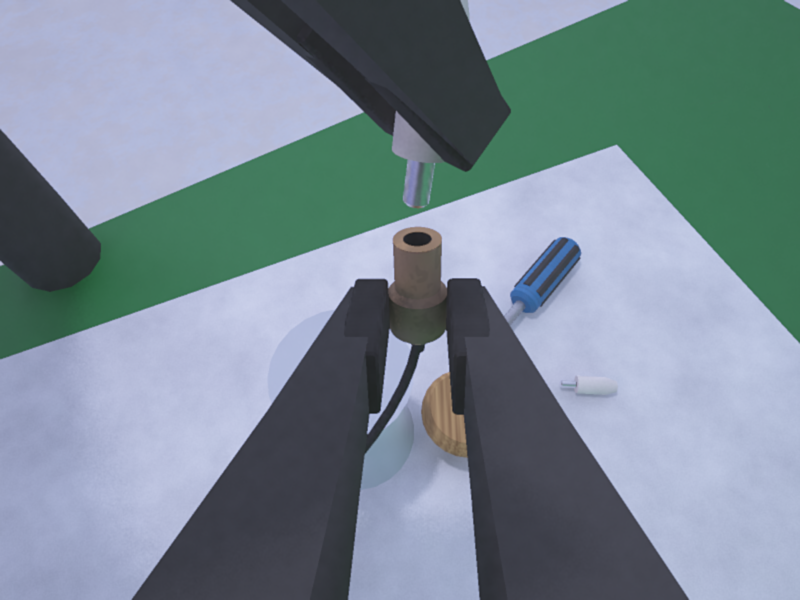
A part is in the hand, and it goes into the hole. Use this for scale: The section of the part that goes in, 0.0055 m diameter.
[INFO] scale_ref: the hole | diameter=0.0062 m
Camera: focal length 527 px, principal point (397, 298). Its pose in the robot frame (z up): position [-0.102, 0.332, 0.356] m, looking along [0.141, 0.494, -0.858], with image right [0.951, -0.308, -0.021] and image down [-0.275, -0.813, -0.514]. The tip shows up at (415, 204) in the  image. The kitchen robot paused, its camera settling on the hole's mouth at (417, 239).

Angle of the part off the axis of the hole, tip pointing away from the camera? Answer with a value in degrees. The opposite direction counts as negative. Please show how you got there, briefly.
If it were straight, the part would be seen about 63° from end-on
It's seen about 68° from end-on
Its tail end leans 68 - 63 = 5° away from the camera, so its tip points towards the camera
Answer: -5

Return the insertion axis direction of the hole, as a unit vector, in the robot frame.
[-0.11, -0.36, -0.93]

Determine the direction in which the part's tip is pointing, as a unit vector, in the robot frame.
[-0.26, -0.38, -0.89]

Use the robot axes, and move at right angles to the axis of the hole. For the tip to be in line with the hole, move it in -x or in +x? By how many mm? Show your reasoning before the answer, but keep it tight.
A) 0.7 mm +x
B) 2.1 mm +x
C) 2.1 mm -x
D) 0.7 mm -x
Move right ≈ 0.3 mm, along [0.95, -0.32, 0.02]
Move away from the camera ≈ -3.4 mm, along [0.30, 0.88, -0.38]
x: 0.3 × 0.95 + -3.4 × 0.3 = -0.7 mm
Answer: D

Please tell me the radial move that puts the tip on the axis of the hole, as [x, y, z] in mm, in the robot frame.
[-0.7, -3.1, 1.3]

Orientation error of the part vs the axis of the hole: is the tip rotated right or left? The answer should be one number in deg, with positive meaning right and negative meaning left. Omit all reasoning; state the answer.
-8

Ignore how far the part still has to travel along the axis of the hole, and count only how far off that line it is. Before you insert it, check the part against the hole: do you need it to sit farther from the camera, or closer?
Closer

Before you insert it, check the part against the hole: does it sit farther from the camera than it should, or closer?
Farther
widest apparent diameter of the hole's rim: 29 px
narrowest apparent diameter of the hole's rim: 15 px
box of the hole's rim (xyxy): [402, 231, 431, 246]
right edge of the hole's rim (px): (431, 238)
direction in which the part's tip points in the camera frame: [-0.11, 0.84, 0.53]
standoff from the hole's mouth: 6.3 mm
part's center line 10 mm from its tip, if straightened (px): (414, 158)
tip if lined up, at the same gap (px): (417, 212)
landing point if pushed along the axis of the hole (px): (415, 231)
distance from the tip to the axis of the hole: 3.4 mm
